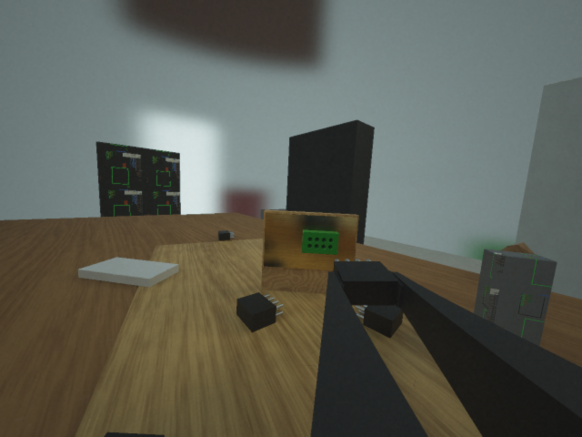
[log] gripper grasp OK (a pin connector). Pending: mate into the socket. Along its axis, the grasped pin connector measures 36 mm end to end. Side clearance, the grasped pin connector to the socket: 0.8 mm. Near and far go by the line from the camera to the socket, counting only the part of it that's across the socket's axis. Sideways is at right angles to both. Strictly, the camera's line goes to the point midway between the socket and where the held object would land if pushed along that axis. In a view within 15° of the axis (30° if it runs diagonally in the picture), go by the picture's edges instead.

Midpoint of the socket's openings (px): [320, 243]
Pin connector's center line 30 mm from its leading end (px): [365, 287]
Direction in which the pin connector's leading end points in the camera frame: [0.00, -0.24, 0.97]
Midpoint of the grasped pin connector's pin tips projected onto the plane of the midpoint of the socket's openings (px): [333, 240]

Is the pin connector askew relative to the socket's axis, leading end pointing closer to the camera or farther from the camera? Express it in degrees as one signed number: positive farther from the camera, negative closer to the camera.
-7

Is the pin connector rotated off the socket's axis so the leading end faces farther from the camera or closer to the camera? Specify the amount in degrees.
Closer, 7 deg

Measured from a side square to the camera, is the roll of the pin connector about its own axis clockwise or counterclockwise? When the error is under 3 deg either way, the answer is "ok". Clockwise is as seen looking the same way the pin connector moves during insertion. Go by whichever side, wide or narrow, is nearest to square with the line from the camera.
Clockwise

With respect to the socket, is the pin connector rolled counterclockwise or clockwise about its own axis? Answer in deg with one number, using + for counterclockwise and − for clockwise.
3
